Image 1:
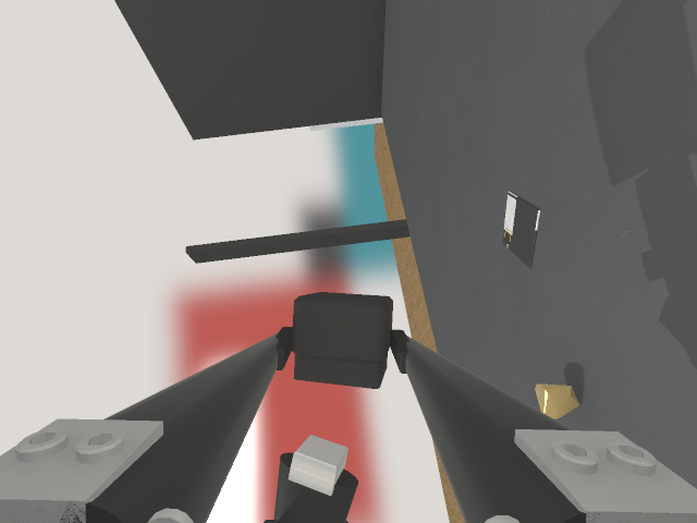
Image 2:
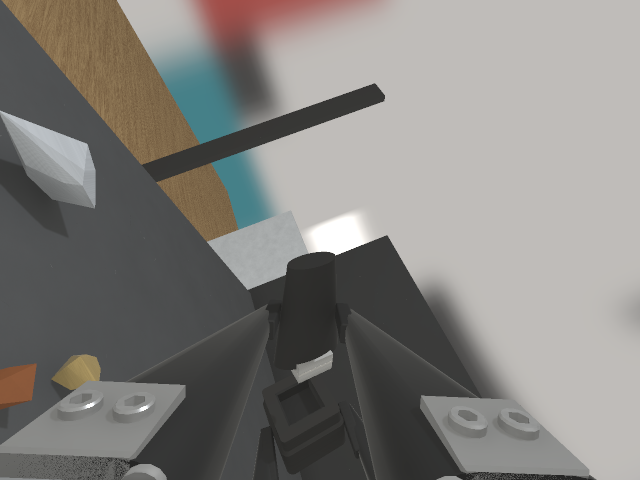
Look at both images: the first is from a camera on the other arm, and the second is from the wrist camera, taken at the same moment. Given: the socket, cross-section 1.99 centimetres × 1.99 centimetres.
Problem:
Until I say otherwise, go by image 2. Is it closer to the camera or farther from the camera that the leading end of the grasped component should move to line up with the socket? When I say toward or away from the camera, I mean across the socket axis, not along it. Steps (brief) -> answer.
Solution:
Image 2: tip at (306, 362), socket at (299, 399)
Image 1: tip at (322, 449), socket at (343, 371)
Let g be the gap along the axis, d the offset away from image 2's camera, and s the offset to the right in image 2
s ≈ 7.6 mm
In image 2 it looks 15.8 mm out along the axis: 0.55 g + 0.83 d - 0.03 s = 15.8
In image 1 it looks 31.9 mm out along the axis: 0.96 g - 0.28 d + 0.02 s = 31.9
Solving: g = 32.4 mm, d = -2.2 mm
Final answer: Farther
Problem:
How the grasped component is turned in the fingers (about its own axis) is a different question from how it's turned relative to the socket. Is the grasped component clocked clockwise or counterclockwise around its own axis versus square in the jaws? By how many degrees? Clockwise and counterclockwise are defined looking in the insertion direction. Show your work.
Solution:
Across its tip, its midline runs from (290, 369) to (321, 356)
Square in the fingers, that would run from (289, 361) to (323, 363)
So it's rolled about 31° counterclockwise
Final answer: 31° counterclockwise
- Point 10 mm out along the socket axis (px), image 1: (342, 395)
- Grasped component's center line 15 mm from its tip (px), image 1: (315, 484)
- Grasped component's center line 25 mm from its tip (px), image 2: (308, 327)
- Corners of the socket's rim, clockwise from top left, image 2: (277, 394), (307, 378), (322, 405), (290, 424)
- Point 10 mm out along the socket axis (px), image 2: (297, 389)
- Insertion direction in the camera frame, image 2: [0.10, 0.85, 0.52]
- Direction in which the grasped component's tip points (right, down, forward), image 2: [-0.06, 0.87, 0.50]
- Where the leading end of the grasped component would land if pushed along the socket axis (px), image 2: (313, 400)
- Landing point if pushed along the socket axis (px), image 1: (326, 372)
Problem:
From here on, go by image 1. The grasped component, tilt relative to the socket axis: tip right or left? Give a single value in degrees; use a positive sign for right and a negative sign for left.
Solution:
9
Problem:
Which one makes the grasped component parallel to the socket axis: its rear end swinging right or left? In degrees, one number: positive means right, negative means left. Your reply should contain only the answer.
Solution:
9
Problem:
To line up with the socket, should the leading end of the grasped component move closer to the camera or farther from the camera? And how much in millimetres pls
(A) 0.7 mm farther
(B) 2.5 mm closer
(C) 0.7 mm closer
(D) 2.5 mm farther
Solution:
D
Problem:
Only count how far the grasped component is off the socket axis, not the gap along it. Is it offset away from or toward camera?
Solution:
Toward
